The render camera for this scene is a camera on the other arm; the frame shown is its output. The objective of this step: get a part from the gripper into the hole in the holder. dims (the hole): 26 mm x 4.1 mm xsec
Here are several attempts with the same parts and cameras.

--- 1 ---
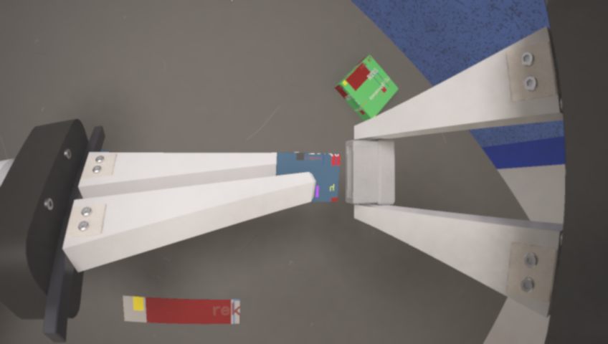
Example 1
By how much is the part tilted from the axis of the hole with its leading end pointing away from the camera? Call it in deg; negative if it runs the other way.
0

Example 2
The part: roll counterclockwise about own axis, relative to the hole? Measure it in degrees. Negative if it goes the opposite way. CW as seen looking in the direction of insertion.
-9

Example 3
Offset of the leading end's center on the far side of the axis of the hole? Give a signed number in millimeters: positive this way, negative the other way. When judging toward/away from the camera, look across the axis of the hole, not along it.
1.8

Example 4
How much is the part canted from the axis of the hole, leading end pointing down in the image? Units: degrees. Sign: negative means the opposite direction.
0

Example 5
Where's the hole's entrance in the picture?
[349, 171]

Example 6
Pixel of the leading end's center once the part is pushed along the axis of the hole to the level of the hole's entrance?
[347, 177]

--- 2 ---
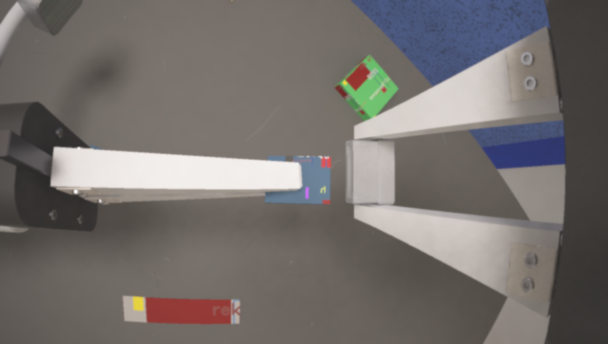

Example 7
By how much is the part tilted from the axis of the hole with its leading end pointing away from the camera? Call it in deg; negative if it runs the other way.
-22

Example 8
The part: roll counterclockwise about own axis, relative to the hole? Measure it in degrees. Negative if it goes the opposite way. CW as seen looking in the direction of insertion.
14

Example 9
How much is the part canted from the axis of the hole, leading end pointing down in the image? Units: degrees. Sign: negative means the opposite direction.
1

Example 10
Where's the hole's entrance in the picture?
[349, 171]

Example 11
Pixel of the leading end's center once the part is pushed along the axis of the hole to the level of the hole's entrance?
[349, 180]

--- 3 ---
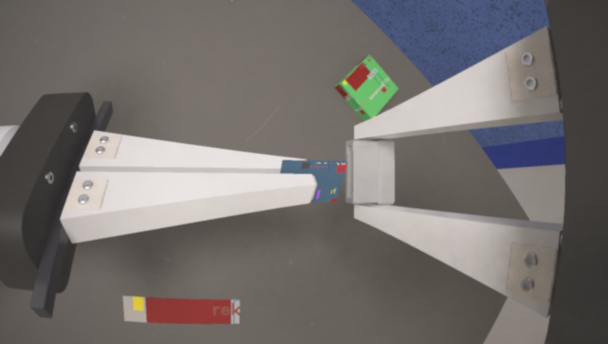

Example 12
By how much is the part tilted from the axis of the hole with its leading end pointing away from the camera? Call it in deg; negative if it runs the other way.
0

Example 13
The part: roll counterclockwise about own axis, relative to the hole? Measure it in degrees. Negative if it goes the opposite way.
-34

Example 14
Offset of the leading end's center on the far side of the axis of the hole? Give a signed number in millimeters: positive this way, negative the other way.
1.6

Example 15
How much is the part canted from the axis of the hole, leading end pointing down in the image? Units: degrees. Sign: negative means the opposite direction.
0

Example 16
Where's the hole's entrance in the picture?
[349, 171]

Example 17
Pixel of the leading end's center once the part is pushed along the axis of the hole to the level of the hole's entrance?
[348, 181]

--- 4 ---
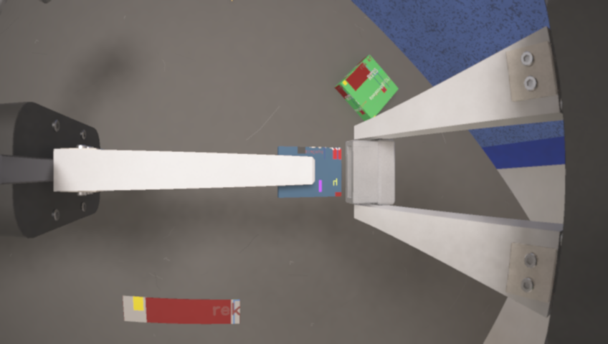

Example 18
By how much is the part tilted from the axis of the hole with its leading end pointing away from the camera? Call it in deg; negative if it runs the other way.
0

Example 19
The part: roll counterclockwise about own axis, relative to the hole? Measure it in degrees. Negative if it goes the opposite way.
0

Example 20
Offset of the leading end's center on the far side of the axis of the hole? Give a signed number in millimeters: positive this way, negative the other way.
0.0

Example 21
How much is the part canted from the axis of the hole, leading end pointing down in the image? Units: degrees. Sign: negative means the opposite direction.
0

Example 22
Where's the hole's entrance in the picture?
[349, 171]

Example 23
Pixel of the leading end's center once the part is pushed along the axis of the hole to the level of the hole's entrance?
[349, 171]

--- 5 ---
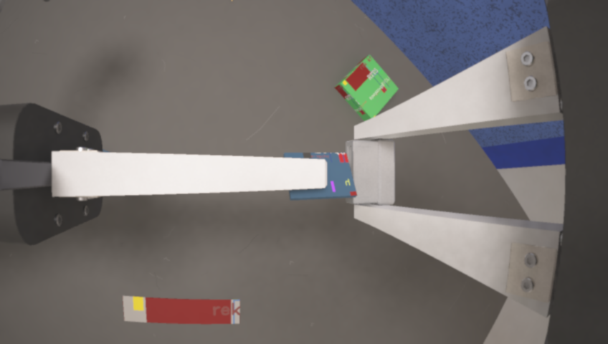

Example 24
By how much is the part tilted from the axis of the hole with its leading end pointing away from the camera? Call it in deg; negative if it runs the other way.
-2

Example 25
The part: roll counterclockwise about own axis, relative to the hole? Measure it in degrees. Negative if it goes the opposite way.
31

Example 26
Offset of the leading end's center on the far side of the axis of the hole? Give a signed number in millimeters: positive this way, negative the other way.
-5.5

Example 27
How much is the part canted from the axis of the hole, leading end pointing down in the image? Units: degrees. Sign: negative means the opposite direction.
-1

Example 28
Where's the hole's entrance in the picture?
[349, 171]

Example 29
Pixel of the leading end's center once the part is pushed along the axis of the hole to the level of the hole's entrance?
[354, 174]

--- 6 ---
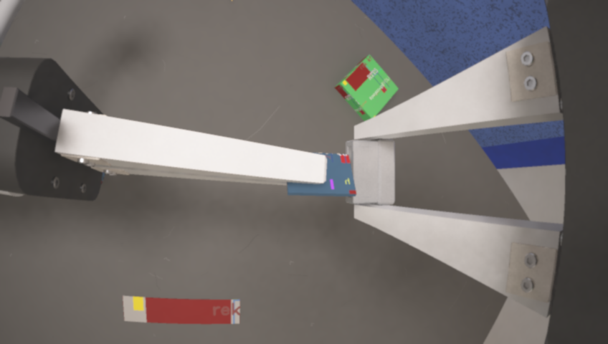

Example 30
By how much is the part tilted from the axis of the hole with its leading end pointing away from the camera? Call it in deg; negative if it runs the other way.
-7

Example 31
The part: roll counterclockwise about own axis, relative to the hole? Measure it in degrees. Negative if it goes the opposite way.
37

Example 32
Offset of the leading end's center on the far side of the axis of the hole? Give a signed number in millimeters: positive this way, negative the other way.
-6.0

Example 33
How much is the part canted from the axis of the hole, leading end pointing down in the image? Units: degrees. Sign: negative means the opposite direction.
2

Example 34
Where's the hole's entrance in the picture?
[349, 171]

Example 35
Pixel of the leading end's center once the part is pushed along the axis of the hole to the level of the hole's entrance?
[354, 174]

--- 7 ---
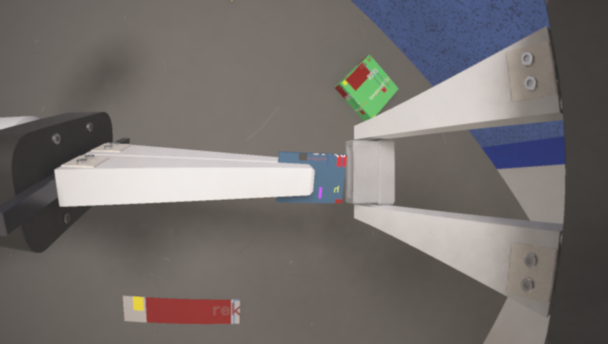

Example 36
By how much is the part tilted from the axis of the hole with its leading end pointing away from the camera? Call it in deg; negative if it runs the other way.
-7

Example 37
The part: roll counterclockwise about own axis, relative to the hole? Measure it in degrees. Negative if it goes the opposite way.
-16

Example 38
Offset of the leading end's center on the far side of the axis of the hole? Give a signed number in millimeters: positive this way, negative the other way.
-6.5

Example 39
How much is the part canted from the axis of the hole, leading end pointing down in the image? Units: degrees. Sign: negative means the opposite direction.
2

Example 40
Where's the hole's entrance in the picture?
[349, 171]

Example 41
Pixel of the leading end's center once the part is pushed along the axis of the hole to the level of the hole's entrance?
[355, 178]

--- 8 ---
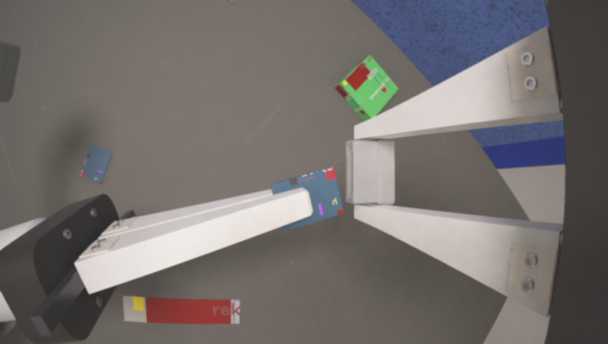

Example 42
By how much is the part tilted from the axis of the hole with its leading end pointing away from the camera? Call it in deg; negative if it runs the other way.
-8

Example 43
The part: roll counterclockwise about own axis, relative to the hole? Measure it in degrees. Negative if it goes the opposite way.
-5

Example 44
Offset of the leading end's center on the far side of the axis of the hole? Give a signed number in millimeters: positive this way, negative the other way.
0.8

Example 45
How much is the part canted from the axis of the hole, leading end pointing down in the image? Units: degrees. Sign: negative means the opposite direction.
-15

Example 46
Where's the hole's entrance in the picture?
[349, 171]

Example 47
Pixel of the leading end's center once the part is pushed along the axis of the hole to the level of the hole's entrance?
[348, 189]
